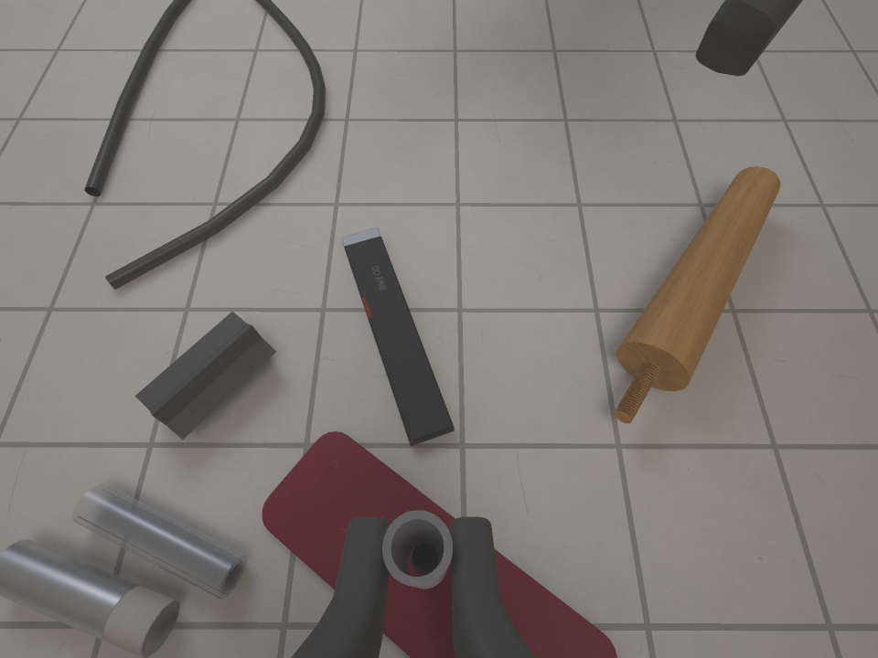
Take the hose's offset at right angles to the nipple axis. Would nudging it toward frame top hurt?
No
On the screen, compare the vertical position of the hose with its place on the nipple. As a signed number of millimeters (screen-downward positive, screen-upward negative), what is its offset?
+1.5 mm
